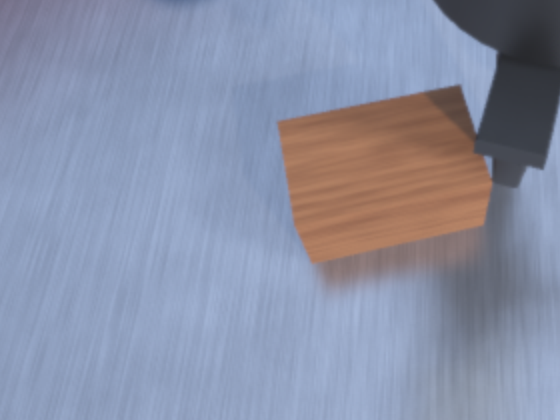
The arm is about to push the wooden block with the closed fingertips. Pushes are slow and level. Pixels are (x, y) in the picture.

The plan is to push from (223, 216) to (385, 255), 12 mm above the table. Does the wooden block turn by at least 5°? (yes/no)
yes
